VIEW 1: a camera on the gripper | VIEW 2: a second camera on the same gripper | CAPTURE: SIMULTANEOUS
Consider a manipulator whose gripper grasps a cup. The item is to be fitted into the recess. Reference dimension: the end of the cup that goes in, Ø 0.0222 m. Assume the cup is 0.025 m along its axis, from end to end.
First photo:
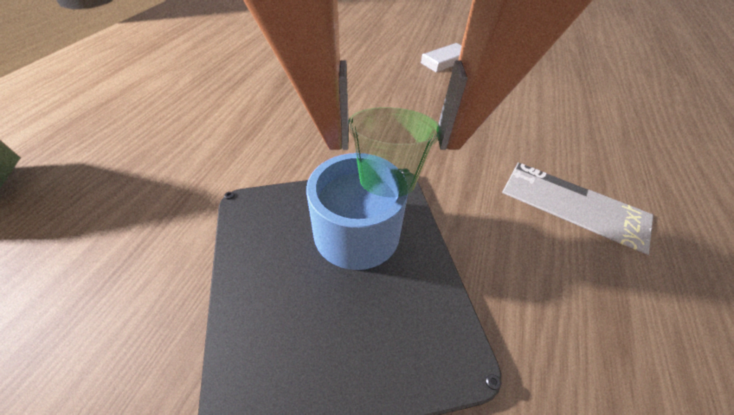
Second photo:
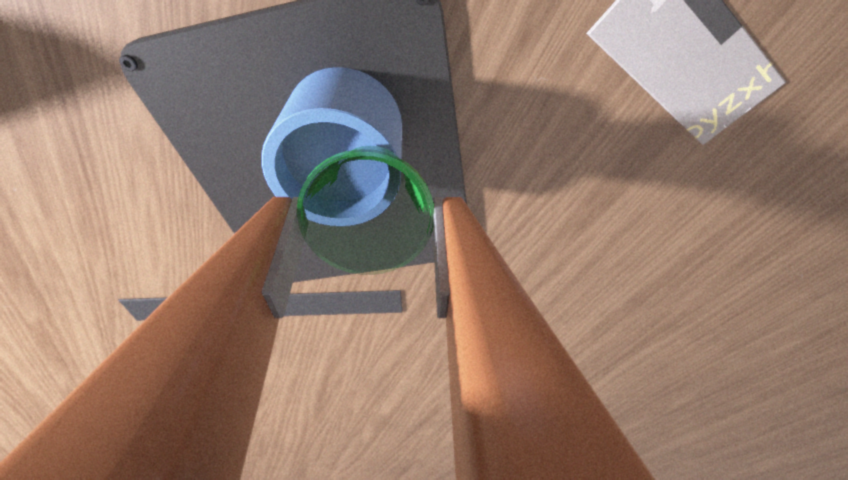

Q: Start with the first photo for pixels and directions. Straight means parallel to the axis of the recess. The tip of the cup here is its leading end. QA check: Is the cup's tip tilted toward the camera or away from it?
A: The tip is tilted 13° toward the camera.
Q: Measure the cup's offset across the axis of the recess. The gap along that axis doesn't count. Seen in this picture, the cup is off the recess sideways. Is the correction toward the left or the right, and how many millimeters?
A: Toward the left, 12.1 mm
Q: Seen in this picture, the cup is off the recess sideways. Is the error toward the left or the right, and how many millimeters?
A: Toward the right, 12.1 mm
